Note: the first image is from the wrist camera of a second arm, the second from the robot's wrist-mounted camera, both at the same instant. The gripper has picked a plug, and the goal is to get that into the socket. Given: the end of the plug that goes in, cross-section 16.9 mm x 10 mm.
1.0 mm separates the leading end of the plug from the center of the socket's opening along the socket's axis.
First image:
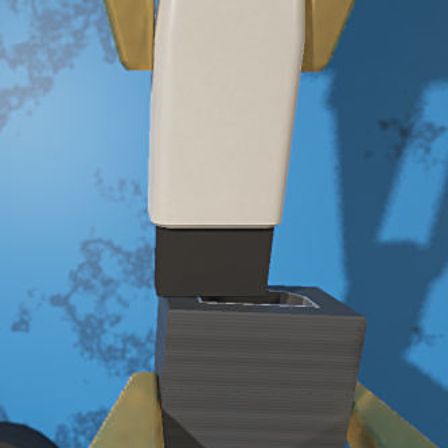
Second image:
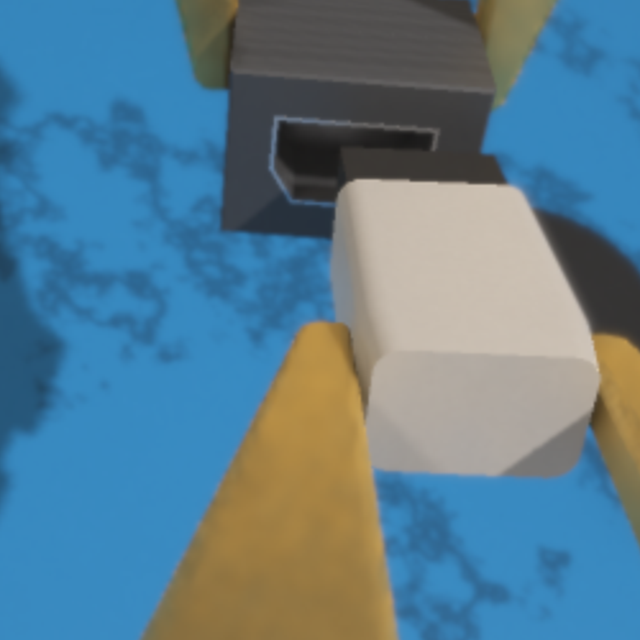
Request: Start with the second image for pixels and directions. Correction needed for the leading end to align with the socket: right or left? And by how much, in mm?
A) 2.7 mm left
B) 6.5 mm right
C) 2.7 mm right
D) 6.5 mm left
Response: D

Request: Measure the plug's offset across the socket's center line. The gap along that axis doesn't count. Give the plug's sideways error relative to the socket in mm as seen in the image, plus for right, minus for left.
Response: +6.5 mm

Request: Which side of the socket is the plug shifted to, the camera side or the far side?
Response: The far side, 3.5 mm.

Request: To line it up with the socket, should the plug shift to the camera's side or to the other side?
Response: the camera's side

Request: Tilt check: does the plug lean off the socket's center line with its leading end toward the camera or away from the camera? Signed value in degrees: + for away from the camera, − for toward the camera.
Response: 7

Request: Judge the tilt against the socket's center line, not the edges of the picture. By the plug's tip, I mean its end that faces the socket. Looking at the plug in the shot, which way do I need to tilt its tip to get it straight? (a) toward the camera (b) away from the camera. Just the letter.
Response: a

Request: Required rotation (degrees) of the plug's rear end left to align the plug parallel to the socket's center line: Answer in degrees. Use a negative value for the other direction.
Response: 3

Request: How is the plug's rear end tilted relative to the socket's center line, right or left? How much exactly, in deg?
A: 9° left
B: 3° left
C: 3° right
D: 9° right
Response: C

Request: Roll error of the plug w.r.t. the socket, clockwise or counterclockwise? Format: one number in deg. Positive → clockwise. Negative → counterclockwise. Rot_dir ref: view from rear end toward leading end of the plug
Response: -1
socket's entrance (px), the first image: x=251, y=296
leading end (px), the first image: x=206, y=286
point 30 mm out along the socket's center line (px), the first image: x=274, y=90
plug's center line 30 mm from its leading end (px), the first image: x=221, y=80
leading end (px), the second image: x=411, y=190
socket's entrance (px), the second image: x=350, y=166
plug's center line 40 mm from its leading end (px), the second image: x=476, y=410
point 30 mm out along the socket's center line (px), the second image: x=361, y=344
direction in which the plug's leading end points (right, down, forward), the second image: [0.03, -0.50, 0.87]
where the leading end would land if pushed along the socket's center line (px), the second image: x=410, y=185
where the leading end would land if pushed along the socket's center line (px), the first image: x=205, y=292

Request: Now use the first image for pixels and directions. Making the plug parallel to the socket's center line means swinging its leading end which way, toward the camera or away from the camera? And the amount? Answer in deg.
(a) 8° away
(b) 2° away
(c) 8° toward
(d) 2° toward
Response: c
